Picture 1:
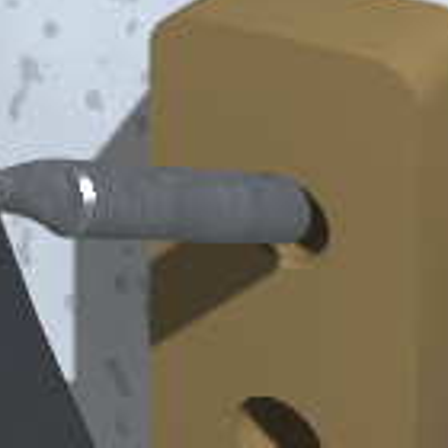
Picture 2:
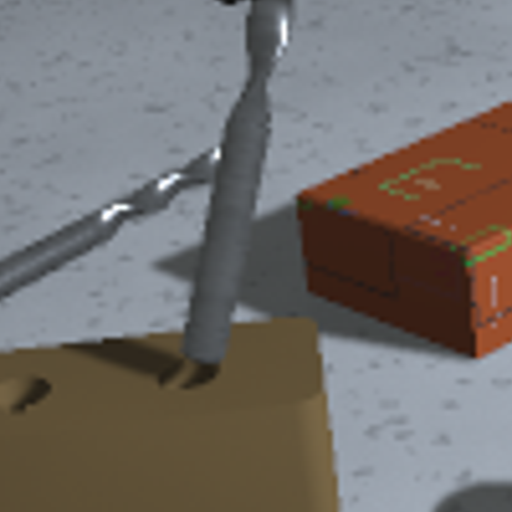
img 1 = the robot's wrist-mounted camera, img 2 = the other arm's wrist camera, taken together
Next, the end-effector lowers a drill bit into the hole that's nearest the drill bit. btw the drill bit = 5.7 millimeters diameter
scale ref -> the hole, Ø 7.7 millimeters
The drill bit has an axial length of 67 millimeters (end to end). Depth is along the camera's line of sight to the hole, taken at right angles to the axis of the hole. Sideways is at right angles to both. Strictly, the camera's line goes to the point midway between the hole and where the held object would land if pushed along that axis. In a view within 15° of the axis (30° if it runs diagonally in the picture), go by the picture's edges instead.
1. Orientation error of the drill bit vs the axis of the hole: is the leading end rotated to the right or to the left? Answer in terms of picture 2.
Left
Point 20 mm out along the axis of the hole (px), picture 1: (180, 313)
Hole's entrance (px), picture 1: (280, 220)
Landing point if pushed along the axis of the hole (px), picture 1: (293, 199)
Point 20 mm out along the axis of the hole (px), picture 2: (162, 227)
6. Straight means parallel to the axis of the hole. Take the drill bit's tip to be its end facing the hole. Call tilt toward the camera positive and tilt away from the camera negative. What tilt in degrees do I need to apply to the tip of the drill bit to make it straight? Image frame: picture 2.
-9.9°
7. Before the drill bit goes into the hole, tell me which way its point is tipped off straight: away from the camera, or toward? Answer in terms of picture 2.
Toward
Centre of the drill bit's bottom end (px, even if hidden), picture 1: (282, 209)
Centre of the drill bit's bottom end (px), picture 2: (201, 357)
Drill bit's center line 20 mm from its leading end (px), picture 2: (232, 202)
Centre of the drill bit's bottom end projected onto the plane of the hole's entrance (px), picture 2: (204, 375)
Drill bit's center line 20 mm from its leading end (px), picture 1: (142, 202)
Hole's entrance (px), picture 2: (185, 373)
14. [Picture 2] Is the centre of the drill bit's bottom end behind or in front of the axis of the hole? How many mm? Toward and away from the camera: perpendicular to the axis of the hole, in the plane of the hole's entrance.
1 mm in front
